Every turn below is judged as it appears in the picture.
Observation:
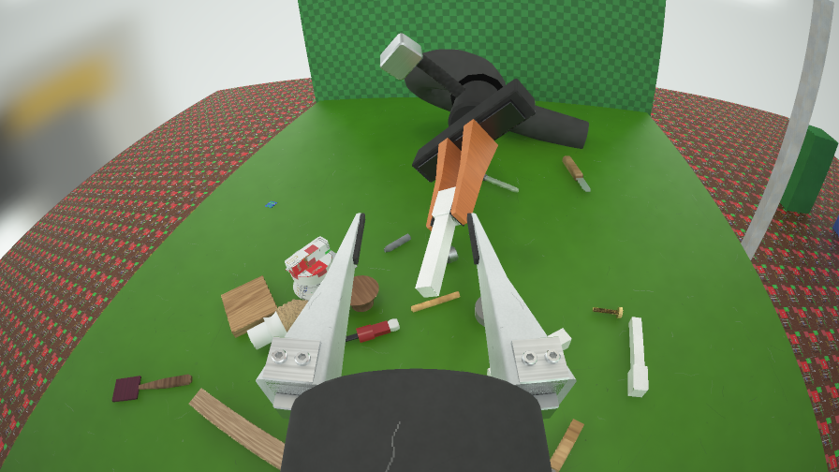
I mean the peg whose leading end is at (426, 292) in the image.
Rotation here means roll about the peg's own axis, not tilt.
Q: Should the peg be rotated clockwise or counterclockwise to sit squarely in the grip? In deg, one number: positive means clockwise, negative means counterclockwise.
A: -17

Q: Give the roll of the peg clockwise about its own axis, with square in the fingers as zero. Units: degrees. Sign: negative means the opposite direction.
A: 17
